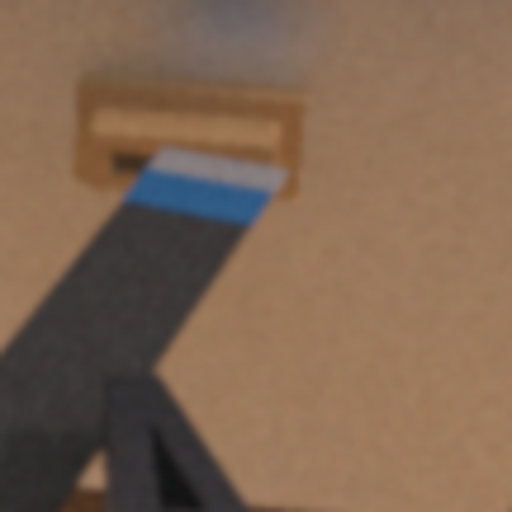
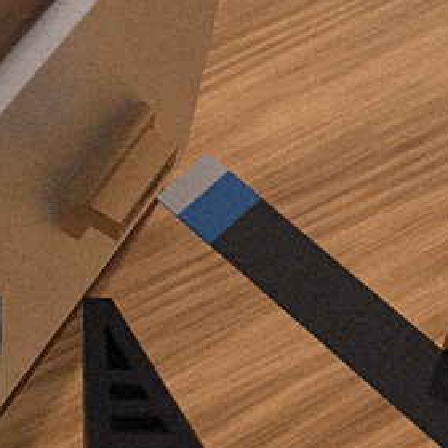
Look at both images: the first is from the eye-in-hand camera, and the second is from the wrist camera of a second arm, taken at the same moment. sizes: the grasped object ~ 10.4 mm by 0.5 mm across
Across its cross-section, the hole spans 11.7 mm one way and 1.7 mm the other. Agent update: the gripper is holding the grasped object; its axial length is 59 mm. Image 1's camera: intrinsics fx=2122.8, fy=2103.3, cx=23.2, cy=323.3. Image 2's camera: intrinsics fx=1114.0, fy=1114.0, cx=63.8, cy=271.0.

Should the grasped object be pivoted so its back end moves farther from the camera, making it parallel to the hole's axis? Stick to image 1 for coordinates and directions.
No

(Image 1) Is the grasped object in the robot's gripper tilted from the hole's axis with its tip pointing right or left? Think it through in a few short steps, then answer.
Tip at [224, 161]
30 mm back along its center line: [93, 339]
If it were straight, that would be at [183, 351]
The difference has a component of 90.6 px left
At about 14.56 px/mm, that's 90.6 / 14.56 = 6.2 mm
Its back end leans asin(6.2 / 30) = 12° that way, so its tip points right
Answer: Right

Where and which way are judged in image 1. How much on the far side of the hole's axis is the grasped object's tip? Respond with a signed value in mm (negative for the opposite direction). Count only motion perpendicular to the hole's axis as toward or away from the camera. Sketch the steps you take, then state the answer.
Image 1: tip at [224, 161], hole at [180, 168]
Image 2: tip at [181, 174], hole at [148, 193]
Let g be the gap along the axis, d the offset away from image 1's camera, and s the offset to the right in image 1
s ≈ 3.4 mm
In image 1 it looks -1.4 mm out along the axis: 0.45 g + 0.89 d - 0.02 s = -1.4
In image 2 it looks 2.7 mm out along the axis: 0.98 g + 0.16 d + 0.13 s = 2.7
Solving: g = 2.8 mm, d = -2.9 mm
Answer: -2.9

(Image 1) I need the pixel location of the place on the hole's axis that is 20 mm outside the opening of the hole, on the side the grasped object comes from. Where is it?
[150, 285]

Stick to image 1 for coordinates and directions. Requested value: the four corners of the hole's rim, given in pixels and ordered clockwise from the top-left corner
[110, 152], [252, 165], [250, 184], [110, 171]

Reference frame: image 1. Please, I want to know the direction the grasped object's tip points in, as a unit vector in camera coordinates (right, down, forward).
[0.38, -0.47, 0.80]

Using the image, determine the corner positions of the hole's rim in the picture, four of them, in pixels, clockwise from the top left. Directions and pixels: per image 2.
[170, 160], [169, 166], [125, 226], [126, 220]

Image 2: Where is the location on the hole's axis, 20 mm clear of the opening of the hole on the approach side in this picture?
[274, 266]

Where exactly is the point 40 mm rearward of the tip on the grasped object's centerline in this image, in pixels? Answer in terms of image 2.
[412, 372]

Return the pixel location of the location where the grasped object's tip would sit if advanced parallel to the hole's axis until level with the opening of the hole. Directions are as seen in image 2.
[164, 164]

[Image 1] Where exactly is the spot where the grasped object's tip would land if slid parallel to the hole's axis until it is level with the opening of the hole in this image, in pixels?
[227, 146]

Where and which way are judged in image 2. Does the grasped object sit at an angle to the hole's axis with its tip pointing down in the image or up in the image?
Up

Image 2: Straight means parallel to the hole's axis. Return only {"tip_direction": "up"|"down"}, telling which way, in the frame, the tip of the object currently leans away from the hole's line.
{"tip_direction": "up"}
